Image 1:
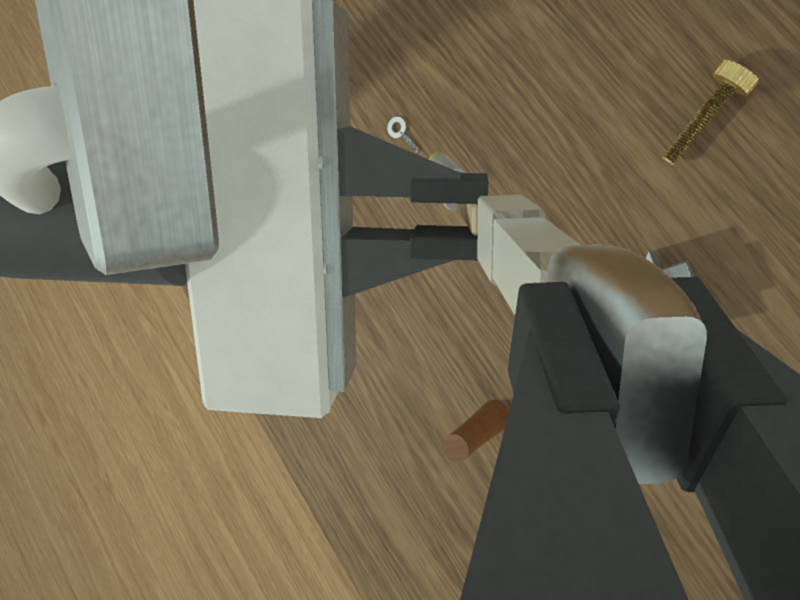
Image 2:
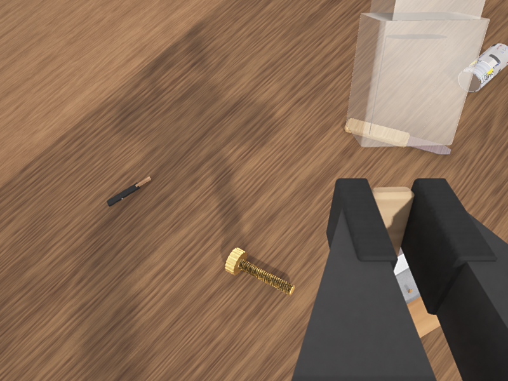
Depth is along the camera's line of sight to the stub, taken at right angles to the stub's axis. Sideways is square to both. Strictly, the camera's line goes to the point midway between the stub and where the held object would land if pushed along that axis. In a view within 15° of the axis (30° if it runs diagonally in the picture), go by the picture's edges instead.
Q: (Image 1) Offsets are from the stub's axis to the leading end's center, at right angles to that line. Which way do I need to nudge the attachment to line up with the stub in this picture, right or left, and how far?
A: Left, 4.3 mm
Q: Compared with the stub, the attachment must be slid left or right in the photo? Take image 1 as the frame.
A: Left
